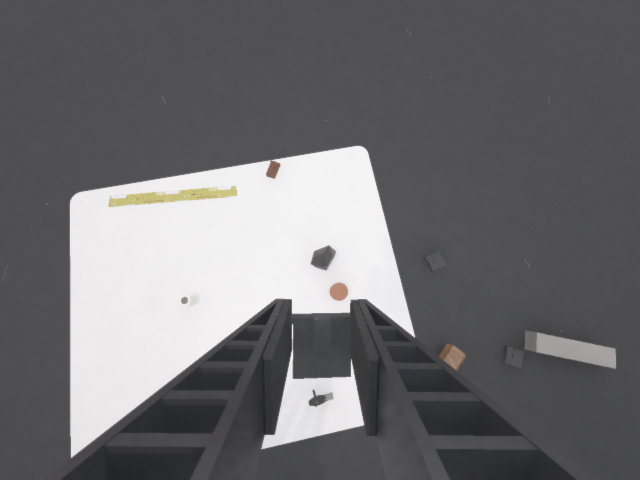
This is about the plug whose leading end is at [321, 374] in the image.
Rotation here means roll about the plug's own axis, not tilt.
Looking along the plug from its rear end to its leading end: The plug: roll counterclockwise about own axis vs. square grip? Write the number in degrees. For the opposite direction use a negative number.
4

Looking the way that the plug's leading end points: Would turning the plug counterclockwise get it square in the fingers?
no

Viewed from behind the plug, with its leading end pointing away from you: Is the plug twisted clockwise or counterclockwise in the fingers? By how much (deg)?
counterclockwise, 4°

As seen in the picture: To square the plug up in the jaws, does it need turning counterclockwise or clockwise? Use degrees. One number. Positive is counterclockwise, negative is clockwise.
-4
